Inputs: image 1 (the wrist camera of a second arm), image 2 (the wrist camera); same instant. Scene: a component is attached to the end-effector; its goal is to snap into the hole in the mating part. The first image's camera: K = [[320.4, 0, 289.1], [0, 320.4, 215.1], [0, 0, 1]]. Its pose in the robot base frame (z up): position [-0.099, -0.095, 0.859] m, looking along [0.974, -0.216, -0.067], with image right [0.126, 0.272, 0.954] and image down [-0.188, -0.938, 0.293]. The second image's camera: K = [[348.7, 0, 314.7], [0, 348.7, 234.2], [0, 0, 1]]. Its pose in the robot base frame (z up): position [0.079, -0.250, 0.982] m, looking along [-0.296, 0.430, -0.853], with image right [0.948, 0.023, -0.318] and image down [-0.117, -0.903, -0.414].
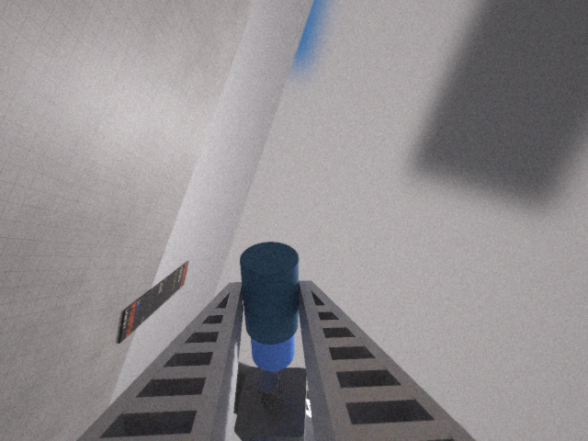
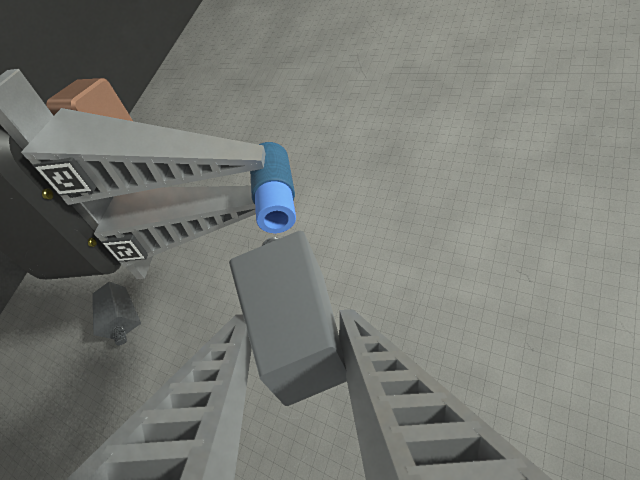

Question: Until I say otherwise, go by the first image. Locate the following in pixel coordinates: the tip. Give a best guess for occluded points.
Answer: (267,380)
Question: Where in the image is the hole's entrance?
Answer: (273,353)
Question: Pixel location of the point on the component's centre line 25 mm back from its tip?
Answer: (275,409)
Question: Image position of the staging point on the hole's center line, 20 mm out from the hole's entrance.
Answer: (274,385)
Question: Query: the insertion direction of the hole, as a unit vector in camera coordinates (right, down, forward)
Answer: [-0.01, -0.89, -0.45]
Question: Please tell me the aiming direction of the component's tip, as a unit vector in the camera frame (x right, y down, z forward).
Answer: [-0.11, -0.83, -0.55]
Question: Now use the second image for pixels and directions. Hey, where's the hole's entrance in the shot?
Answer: (276,219)
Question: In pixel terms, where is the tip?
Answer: (272,245)
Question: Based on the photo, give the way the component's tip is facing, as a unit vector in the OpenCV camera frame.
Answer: [-0.26, -0.61, 0.75]
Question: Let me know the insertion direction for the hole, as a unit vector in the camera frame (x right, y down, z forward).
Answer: [-0.16, -0.71, 0.68]
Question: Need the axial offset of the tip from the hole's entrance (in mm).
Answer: 12.2 mm
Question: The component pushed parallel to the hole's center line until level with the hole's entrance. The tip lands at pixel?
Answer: (270,225)
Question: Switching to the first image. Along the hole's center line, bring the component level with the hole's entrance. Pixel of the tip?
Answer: (266,360)
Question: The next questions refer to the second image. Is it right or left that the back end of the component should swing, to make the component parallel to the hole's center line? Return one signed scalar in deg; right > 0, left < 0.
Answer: -6
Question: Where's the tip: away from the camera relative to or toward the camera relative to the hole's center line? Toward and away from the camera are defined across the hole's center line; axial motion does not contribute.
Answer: Away
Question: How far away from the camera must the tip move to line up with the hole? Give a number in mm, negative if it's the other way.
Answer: -3.1
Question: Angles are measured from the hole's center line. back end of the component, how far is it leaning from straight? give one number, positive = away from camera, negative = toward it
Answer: -7°
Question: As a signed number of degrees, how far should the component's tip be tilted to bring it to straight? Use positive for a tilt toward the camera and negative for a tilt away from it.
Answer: +7°
